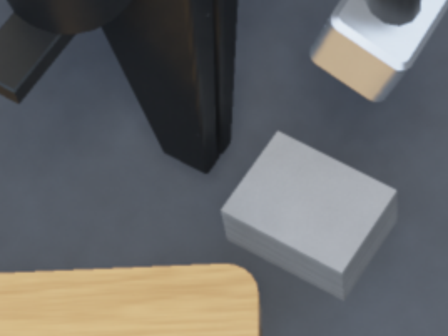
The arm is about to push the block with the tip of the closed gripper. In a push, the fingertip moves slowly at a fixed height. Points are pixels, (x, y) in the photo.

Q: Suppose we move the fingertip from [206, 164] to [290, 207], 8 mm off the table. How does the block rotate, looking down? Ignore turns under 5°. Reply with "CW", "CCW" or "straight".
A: straight

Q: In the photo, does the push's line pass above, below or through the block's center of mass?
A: Through it

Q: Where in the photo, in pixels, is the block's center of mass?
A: [310, 215]

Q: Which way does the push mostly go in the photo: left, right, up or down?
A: right
